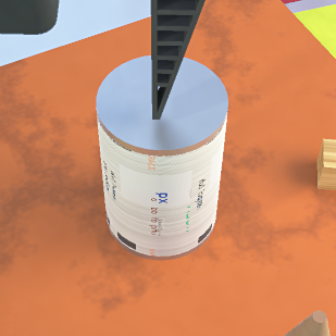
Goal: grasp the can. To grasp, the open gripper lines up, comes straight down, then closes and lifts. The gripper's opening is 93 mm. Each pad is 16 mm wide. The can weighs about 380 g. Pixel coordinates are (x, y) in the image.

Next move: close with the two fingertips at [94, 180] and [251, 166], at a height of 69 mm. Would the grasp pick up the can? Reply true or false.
true
